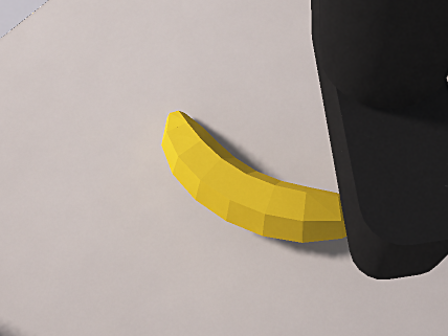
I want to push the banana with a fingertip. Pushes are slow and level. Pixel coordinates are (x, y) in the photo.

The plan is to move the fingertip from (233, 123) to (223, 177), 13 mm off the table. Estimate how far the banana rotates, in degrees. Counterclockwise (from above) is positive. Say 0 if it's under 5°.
18
